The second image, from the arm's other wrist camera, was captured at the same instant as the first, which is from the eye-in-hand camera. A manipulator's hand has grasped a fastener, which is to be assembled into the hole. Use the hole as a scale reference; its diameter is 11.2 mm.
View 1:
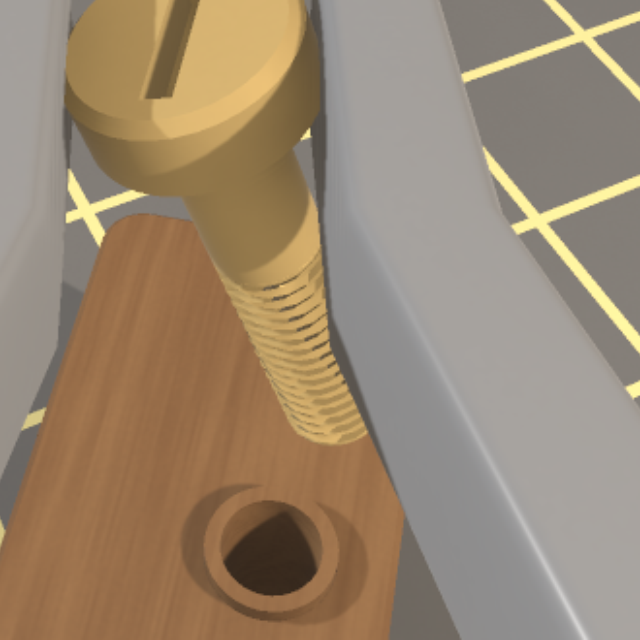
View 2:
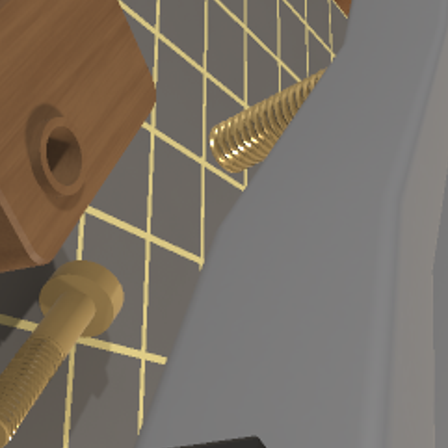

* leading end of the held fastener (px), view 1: (337, 401)
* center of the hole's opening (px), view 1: (271, 547)
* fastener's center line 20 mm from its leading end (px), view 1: (282, 276)
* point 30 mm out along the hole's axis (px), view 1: (285, 392)
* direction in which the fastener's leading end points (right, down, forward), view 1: [0.31, 0.69, 0.66]
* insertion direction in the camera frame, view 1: [0.00, 0.72, 0.70]
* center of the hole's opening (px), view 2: (64, 155)
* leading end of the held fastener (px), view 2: (226, 149)
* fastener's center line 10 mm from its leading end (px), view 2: (269, 127)
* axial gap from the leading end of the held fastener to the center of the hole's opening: 0.0305 m
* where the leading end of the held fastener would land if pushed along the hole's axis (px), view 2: (75, 178)
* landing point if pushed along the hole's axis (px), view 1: (316, 558)

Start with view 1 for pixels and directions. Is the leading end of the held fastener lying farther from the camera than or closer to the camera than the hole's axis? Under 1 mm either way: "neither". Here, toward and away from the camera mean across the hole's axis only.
neither

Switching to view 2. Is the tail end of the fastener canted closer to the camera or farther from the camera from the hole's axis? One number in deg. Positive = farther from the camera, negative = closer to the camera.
-12

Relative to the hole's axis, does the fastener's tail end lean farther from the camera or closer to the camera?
closer

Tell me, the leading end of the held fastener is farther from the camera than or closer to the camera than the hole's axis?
farther

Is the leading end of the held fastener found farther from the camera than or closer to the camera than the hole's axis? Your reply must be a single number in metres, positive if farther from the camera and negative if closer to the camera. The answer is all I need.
0.0022
